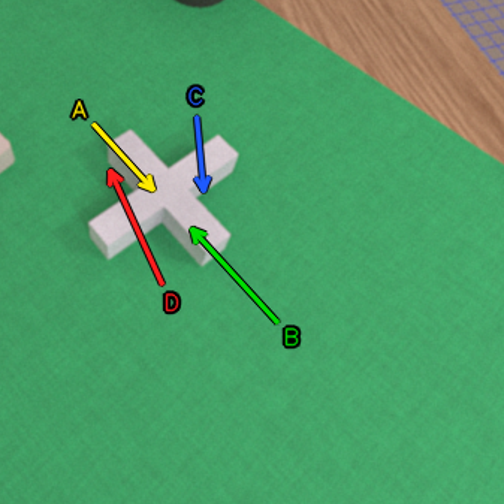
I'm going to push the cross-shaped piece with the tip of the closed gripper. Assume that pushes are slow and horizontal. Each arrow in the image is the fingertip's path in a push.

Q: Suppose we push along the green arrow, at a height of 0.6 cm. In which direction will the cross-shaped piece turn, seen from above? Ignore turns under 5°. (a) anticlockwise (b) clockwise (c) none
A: c
